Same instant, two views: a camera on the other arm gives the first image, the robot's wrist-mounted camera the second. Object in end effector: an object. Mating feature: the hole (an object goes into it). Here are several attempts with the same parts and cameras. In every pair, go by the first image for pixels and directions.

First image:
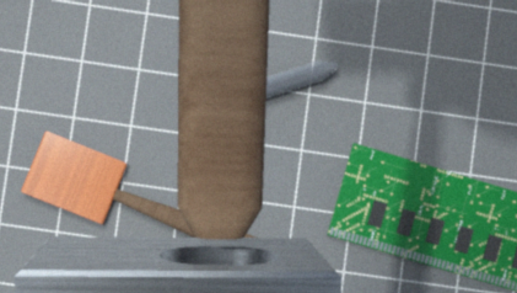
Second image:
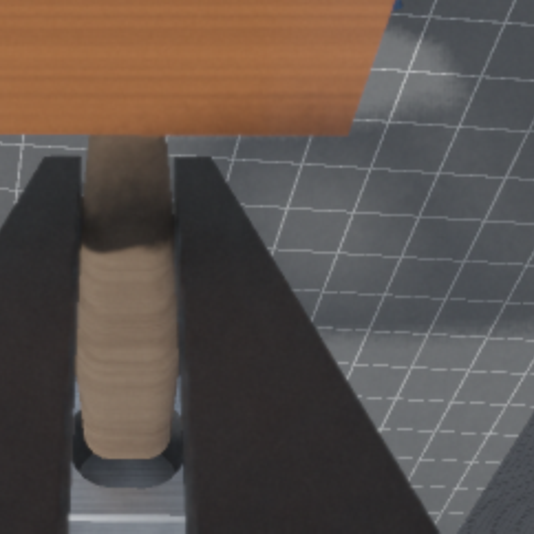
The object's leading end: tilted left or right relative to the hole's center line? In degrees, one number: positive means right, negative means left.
0

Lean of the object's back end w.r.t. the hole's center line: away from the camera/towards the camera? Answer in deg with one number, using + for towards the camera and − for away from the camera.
0

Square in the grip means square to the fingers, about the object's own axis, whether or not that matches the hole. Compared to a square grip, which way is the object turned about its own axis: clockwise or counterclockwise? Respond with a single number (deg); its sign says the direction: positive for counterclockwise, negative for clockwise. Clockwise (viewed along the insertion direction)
0

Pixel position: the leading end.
(219, 236)

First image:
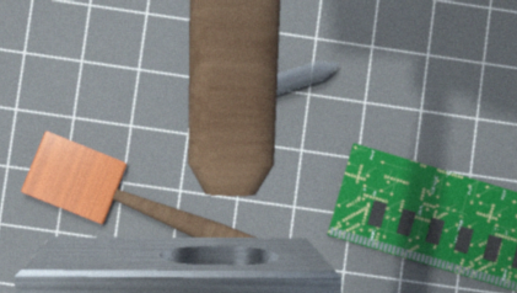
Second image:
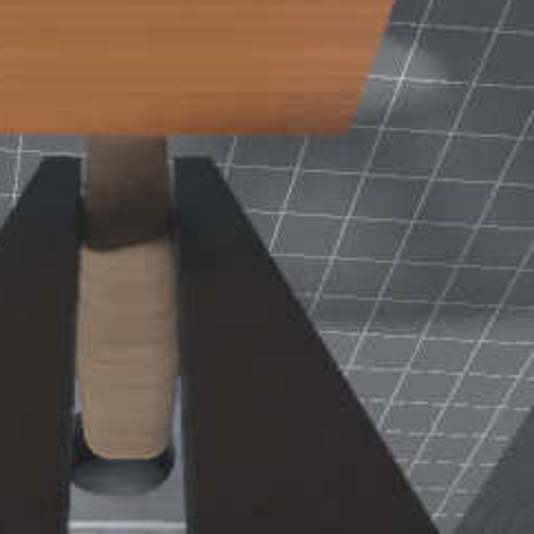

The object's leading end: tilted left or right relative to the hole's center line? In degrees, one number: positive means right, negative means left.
0

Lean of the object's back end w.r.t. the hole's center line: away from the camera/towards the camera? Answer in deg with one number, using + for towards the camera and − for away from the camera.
0

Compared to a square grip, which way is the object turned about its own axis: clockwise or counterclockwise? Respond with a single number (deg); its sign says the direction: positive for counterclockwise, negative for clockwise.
0

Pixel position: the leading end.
(230, 193)

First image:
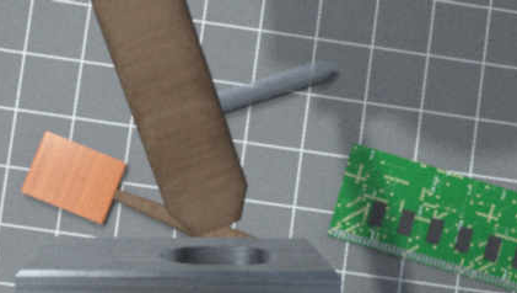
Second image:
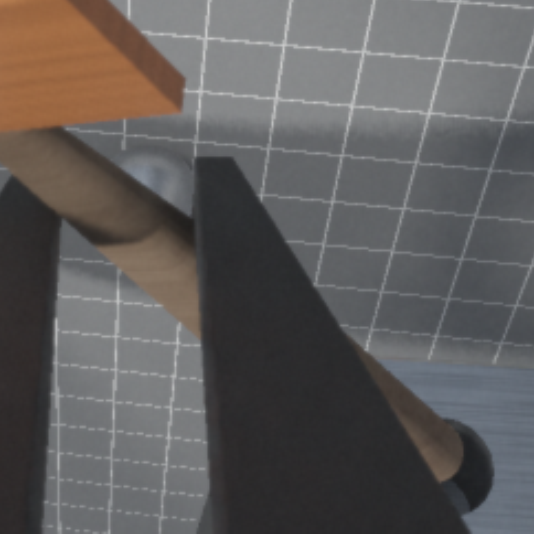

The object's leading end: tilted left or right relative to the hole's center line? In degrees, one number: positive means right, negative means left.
20

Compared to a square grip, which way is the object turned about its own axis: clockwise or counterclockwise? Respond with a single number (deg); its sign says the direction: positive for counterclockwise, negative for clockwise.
-8

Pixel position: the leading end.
(217, 226)

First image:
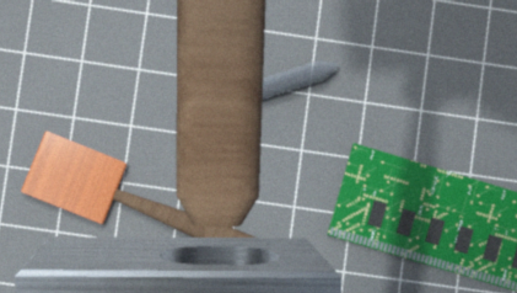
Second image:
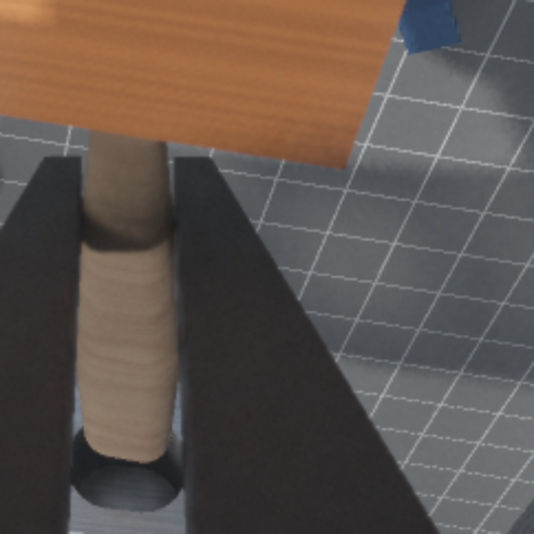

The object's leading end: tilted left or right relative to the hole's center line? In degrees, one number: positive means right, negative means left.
0

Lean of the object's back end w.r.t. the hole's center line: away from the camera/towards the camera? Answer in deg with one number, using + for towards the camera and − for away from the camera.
0

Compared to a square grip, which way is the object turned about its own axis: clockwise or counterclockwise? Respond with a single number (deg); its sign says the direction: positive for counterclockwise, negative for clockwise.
-10

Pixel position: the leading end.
(216, 224)
